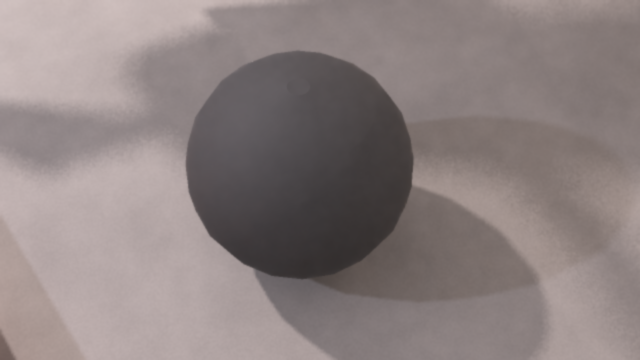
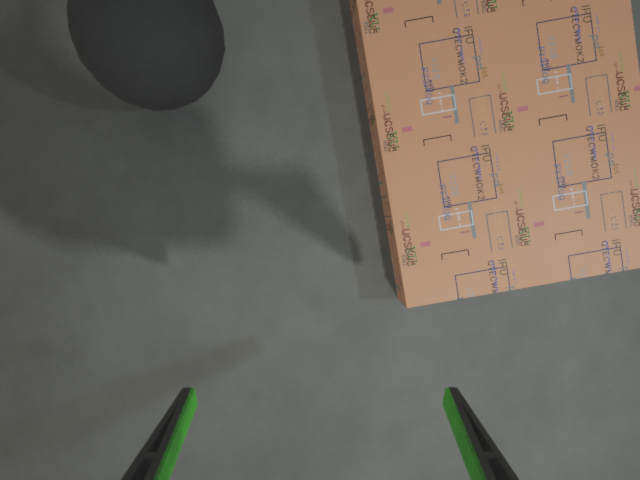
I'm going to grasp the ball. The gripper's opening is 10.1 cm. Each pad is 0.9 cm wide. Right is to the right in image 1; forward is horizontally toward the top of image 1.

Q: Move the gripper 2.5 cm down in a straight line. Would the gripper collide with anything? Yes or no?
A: No
